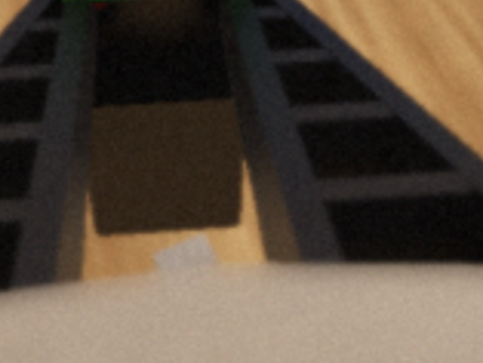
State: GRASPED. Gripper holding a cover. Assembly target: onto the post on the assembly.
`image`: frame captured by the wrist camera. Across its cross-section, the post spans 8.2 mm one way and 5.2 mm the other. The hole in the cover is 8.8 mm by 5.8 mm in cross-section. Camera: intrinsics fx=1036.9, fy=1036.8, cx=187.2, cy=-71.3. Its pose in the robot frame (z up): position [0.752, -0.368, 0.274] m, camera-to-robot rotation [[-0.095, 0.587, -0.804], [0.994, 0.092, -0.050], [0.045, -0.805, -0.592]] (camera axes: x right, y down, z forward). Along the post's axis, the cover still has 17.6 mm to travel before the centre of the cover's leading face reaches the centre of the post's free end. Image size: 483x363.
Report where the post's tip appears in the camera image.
(185,257)

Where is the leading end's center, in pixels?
(165,179)

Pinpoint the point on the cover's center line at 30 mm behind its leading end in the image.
(158,35)

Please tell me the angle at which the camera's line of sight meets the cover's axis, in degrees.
33 deg

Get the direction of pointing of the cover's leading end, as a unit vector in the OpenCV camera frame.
[0.01, 0.73, 0.69]

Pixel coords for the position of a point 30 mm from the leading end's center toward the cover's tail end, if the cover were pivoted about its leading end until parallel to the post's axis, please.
(155,18)

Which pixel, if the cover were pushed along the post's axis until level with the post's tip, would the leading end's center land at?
(170,255)

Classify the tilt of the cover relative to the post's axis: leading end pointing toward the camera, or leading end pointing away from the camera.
away

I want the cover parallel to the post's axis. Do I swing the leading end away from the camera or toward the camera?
toward

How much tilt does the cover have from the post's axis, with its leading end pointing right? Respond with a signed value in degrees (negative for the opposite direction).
-1

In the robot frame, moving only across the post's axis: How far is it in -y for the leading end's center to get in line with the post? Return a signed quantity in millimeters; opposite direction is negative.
-2.4

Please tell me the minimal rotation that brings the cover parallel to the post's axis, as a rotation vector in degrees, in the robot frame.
[1, -5, 0]

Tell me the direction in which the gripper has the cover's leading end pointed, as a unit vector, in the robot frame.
[-0.13, 0.04, -0.99]

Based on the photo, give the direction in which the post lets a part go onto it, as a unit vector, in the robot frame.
[-0.04, 0.07, -1.00]

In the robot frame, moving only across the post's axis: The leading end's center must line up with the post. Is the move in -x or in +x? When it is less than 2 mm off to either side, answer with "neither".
neither

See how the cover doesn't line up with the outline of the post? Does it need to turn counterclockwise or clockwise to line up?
counterclockwise

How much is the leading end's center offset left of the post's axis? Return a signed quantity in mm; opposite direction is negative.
2.3

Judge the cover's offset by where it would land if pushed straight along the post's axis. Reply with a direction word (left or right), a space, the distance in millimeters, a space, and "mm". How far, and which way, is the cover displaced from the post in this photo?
left 2.3 mm
